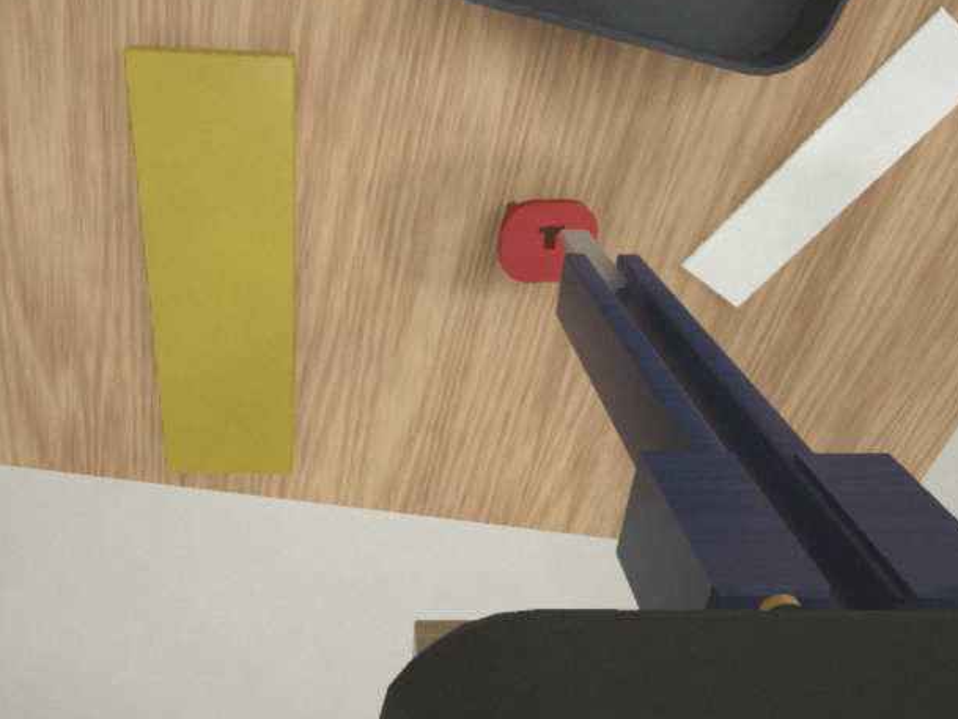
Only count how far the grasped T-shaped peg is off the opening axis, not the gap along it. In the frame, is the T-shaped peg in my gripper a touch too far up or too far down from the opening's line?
up
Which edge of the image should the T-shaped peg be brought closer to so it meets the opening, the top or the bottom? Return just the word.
bottom
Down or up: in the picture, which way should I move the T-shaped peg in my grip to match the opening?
down
